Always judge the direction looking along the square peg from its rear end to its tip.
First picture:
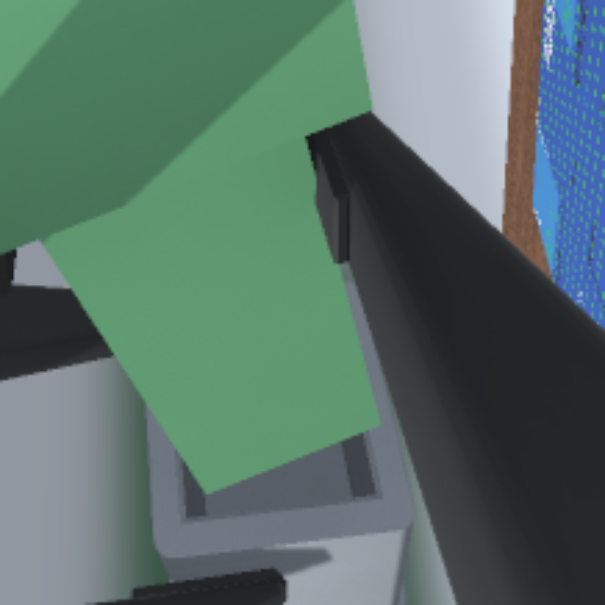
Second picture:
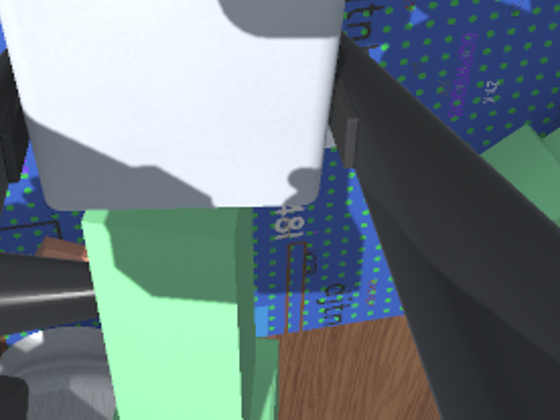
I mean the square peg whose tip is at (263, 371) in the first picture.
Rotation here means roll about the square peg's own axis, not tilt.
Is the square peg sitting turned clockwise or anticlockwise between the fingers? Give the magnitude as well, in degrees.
anticlockwise, 11°
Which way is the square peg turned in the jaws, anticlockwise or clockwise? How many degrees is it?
anticlockwise, 11°
